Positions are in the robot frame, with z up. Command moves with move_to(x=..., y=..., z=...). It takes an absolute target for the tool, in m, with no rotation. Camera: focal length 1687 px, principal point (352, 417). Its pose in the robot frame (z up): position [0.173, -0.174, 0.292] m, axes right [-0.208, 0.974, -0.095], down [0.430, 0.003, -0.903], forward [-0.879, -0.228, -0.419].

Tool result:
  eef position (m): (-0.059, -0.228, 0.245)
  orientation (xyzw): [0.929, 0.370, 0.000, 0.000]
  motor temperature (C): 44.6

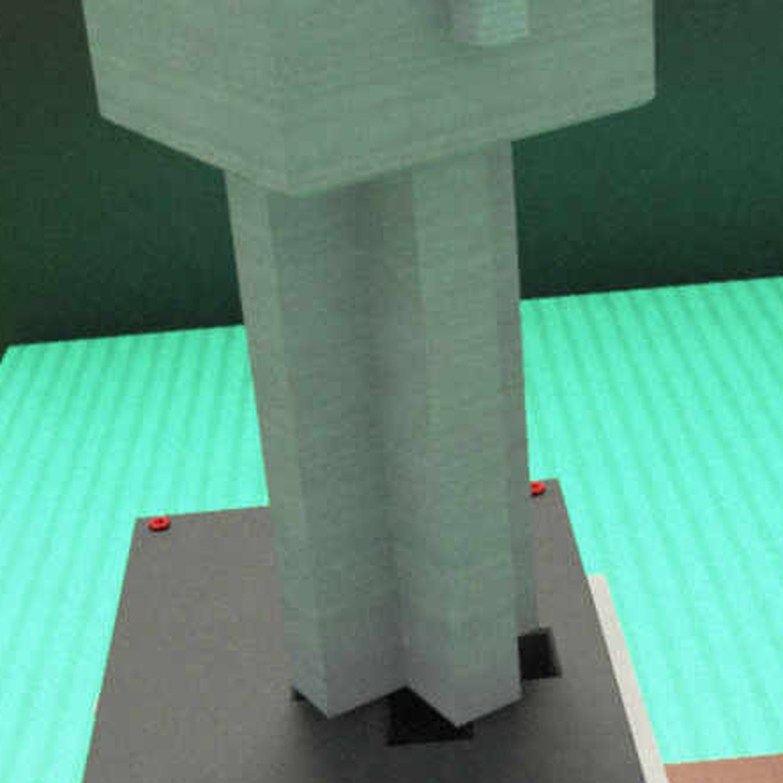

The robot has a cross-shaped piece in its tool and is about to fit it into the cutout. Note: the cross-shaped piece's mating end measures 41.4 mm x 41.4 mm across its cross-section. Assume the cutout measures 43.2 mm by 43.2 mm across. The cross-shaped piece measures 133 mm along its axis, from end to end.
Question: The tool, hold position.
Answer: move_to(x=-0.059, y=-0.228, z=0.245)
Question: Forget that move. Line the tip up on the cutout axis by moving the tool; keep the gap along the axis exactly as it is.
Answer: move_to(x=-0.059, y=-0.227, z=0.245)
